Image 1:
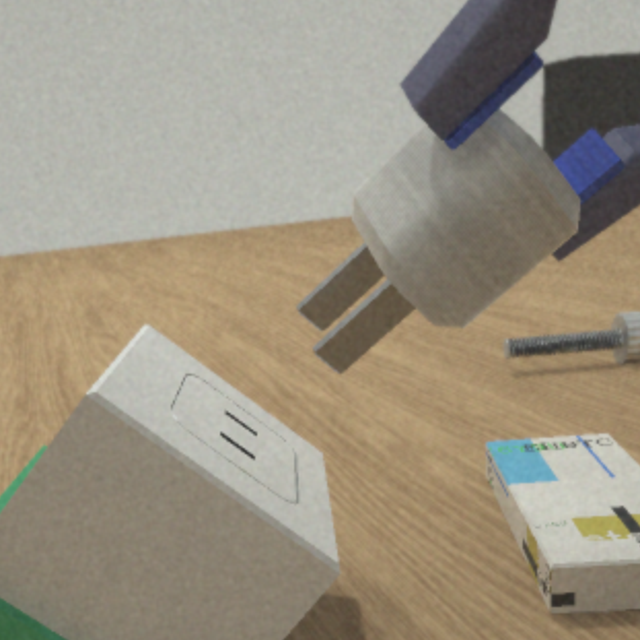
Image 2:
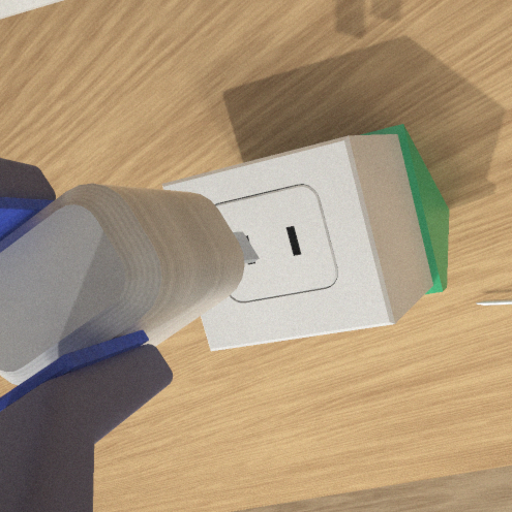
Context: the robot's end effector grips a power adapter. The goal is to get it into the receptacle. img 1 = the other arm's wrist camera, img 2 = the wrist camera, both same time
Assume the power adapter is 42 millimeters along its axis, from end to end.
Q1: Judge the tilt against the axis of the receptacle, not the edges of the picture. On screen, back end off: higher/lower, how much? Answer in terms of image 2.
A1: Higher, 7°
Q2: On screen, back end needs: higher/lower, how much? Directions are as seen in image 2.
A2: Lower, 7°
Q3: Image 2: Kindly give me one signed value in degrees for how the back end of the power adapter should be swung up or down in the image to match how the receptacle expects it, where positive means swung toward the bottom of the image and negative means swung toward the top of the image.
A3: +7°
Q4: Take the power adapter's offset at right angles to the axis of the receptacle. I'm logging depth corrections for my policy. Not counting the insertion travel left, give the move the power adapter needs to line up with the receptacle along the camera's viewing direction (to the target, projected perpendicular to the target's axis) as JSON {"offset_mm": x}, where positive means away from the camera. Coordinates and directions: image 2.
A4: {"offset_mm": 2.6}
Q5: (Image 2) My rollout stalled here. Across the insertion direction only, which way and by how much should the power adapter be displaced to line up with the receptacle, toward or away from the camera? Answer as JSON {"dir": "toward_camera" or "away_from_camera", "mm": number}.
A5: {"dir": "away_from_camera", "mm": 2.6}
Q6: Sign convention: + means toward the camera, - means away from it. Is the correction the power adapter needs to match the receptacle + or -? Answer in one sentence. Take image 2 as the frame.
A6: The correction is -.
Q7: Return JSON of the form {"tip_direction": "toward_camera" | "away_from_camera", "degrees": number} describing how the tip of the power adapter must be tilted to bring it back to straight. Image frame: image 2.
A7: {"tip_direction": "toward_camera", "degrees": 8}
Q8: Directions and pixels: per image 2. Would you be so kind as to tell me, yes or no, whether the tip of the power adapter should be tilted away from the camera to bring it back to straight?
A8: No
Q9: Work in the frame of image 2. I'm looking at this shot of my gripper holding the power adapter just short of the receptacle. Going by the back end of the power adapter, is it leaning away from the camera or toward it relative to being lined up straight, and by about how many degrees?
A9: Toward the camera, 8°
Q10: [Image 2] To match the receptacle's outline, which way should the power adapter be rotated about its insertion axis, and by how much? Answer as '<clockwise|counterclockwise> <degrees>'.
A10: clockwise 22
